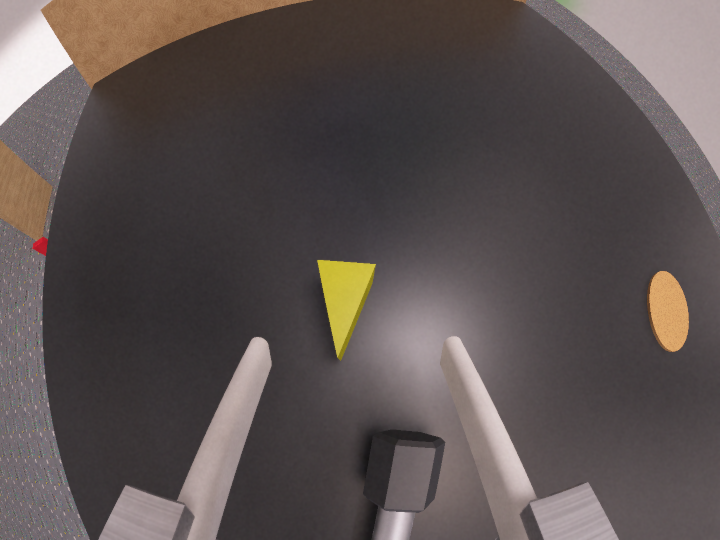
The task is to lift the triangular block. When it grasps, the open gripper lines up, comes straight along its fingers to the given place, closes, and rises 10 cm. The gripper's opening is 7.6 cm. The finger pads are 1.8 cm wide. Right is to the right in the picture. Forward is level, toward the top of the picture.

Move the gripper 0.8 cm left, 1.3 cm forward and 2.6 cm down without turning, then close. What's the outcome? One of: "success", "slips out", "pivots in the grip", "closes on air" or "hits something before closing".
closes on air

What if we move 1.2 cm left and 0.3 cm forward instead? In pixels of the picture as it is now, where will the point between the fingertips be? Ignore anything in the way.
(329, 348)

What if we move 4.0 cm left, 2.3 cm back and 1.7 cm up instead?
(252, 405)

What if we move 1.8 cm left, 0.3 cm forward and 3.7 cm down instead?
(322, 352)

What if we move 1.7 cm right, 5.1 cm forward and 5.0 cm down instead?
(382, 279)

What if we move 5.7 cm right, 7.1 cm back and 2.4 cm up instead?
(501, 514)

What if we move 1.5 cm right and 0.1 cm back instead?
(390, 356)

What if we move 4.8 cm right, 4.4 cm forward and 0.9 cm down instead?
(448, 267)
